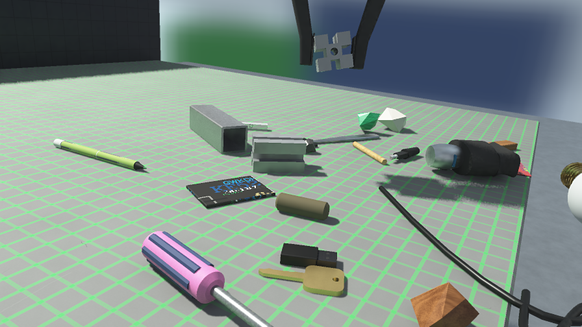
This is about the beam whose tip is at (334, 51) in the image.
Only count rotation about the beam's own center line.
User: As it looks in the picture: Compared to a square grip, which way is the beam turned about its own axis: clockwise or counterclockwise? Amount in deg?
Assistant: Counterclockwise, 12 degrees
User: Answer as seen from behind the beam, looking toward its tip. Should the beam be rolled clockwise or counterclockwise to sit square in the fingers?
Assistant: Counterclockwise
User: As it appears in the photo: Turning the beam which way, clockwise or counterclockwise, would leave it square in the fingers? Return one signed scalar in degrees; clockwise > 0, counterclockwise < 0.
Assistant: 12
